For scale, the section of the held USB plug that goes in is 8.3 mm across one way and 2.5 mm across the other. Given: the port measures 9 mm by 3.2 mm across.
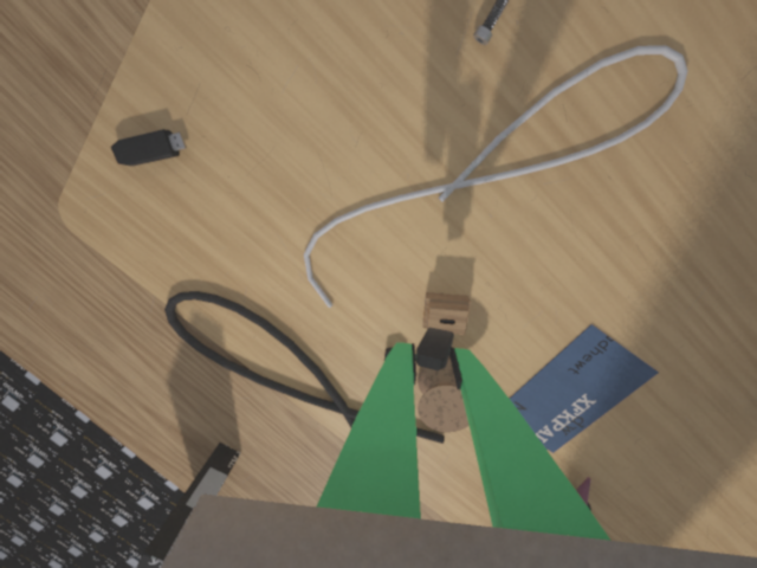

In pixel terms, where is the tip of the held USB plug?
(441, 331)
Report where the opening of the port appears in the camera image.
(447, 321)
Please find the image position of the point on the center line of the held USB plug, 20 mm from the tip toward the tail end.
(436, 344)
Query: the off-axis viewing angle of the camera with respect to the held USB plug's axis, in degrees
19
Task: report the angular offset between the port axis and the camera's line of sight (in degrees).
28
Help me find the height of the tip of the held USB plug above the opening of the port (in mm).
11.3
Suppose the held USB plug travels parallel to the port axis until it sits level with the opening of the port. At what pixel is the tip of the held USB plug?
(440, 321)
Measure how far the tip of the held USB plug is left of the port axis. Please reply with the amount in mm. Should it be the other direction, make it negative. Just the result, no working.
3.9
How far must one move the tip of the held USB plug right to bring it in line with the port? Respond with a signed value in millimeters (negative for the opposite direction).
3.9
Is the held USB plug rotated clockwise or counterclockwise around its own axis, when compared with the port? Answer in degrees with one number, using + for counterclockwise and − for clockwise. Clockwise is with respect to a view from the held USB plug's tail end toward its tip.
-2
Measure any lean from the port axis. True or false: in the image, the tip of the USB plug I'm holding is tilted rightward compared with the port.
True
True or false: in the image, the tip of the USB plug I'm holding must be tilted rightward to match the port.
False
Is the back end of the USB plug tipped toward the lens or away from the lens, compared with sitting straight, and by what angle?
Toward the lens, 13°
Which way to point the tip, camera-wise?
Toward the camera.
